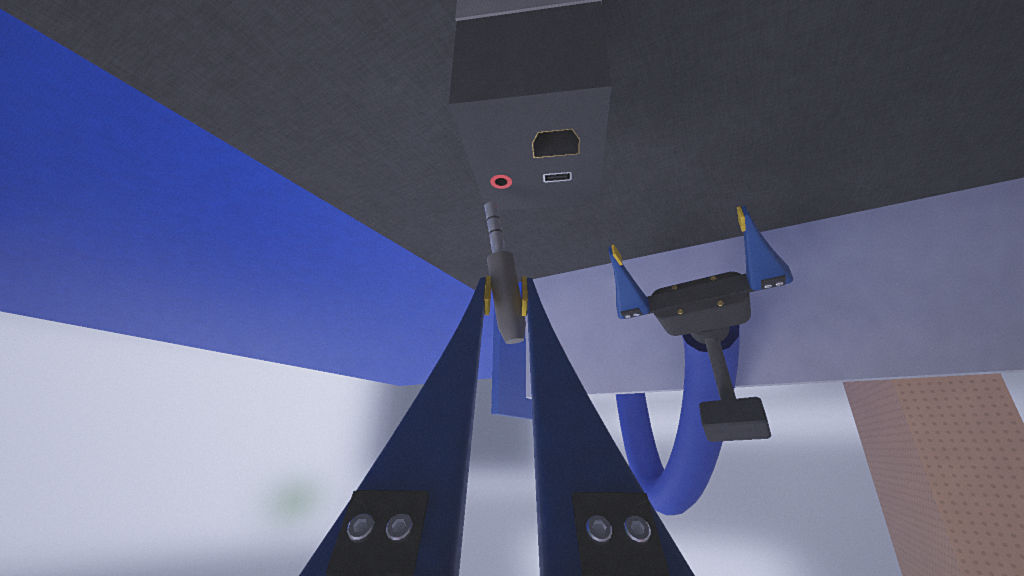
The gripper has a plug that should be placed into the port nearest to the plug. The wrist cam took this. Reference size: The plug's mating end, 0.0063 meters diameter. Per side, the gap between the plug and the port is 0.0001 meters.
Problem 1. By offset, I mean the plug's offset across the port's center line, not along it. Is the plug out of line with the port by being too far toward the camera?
No

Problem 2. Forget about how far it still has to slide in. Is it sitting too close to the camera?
No

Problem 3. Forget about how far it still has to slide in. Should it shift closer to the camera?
Yes

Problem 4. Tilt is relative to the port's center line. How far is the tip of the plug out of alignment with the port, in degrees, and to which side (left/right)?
10 degrees, left

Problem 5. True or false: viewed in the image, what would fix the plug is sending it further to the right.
True

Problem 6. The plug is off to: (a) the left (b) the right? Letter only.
a

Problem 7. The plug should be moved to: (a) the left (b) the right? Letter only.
b
